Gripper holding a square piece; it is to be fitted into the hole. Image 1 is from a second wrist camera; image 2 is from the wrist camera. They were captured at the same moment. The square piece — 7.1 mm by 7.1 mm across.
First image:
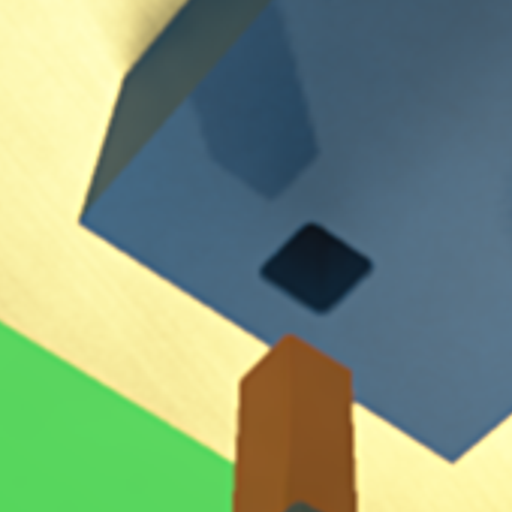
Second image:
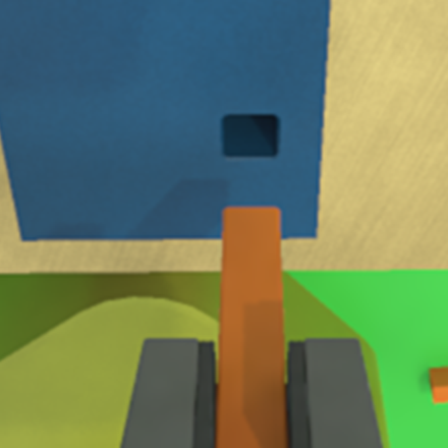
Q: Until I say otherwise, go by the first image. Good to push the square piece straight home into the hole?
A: Not yet. Tilt the square piece's back end 2° to the left, pivoting on its leading end. Move the square piece 1.3 mm to the right and 1.0 mm away from the viewer. Then push it straight in.
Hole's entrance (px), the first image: [316, 270]
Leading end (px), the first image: [295, 377]
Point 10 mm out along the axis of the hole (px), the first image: [312, 337]
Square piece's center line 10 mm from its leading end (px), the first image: [294, 463]
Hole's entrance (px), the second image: [250, 137]
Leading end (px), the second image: [251, 228]
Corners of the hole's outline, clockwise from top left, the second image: [222, 115], [278, 115], [277, 158], [223, 159]
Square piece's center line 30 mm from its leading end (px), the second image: [251, 428]
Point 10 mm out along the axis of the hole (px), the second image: [251, 184]
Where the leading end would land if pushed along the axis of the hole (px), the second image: [250, 146]
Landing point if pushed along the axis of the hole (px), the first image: [303, 260]
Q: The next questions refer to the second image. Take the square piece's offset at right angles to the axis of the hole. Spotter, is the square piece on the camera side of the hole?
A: No
